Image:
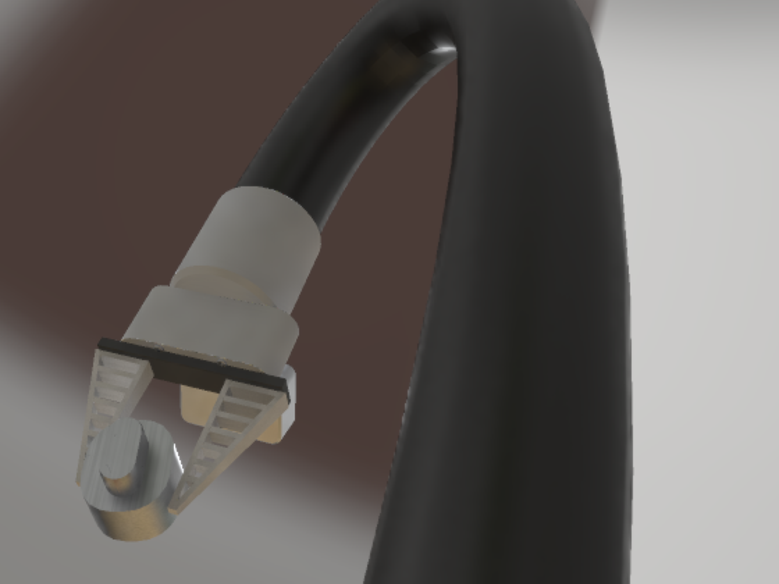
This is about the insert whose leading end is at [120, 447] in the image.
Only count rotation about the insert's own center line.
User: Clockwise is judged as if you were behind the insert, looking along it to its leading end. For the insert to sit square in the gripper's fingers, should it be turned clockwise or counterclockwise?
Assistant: counterclockwise
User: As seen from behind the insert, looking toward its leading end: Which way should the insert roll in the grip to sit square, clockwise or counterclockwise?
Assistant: counterclockwise
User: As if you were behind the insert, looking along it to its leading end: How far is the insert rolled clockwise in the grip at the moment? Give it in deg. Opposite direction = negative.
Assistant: 17
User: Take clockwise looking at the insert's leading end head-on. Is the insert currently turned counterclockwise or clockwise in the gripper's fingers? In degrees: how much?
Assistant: counterclockwise, 17°
